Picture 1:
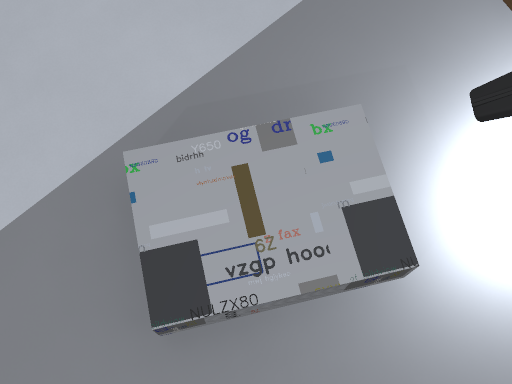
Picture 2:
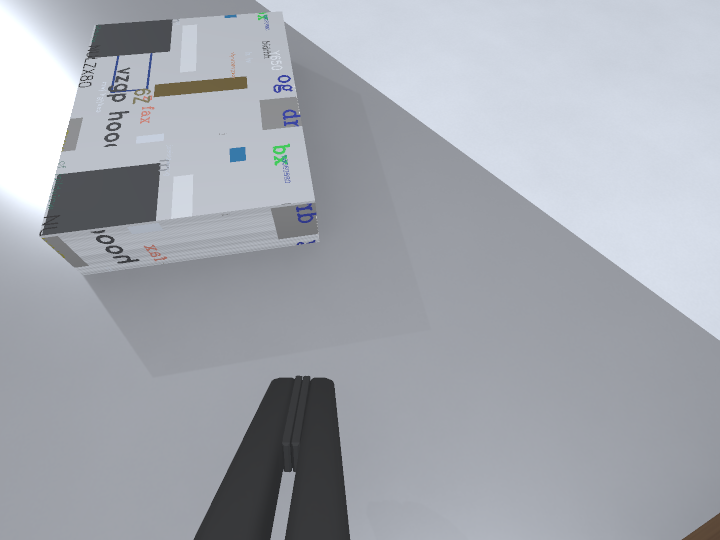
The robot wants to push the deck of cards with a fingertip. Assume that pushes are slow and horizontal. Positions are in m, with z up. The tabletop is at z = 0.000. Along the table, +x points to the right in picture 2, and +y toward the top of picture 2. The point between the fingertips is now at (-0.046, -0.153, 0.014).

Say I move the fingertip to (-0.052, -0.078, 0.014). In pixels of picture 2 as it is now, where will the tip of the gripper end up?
(302, 144)

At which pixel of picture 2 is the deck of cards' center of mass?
(197, 123)

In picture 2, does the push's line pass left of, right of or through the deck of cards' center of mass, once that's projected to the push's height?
Right of it

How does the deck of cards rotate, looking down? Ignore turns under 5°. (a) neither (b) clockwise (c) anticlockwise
c

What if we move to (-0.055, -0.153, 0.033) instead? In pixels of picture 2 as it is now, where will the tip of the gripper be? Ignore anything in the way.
(243, 359)
